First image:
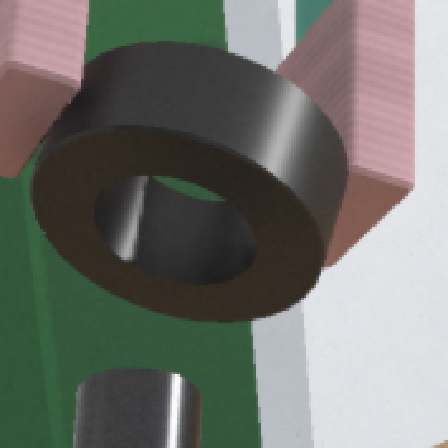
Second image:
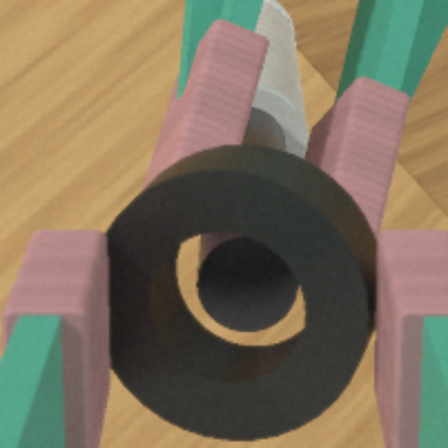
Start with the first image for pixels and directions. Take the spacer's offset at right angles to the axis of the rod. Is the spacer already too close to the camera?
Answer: Yes

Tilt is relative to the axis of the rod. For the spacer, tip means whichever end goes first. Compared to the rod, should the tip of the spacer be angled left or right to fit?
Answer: Right.

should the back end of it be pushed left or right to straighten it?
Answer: left

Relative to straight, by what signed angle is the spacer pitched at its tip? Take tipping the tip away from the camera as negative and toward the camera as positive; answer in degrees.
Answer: +5°

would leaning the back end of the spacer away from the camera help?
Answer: no

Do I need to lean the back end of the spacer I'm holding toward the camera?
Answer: Yes.

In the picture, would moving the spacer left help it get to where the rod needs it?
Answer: Yes

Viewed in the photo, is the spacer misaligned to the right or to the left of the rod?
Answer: Right
